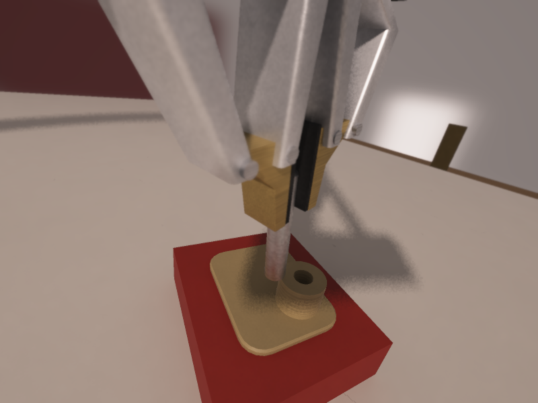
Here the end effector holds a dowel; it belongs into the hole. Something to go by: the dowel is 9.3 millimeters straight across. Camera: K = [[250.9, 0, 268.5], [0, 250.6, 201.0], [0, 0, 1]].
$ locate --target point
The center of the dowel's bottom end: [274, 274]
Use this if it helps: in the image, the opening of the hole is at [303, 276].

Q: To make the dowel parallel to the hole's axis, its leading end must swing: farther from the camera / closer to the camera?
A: Closer
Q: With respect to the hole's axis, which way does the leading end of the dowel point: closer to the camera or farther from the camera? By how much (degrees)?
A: 6° farther
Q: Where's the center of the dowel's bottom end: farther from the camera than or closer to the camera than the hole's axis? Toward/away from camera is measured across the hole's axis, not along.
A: Closer
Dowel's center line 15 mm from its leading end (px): [277, 248]
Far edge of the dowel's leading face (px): [276, 268]
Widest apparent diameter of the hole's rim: 21 px
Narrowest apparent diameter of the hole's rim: 13 px
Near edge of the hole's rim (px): [302, 283]
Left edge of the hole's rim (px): [293, 274]
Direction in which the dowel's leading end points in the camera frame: [-0.06, 0.85, 0.52]
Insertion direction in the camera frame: [-0.14, 0.89, 0.44]
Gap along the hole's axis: 4 mm
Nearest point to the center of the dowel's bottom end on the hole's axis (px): [305, 270]
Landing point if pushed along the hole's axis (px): [273, 281]
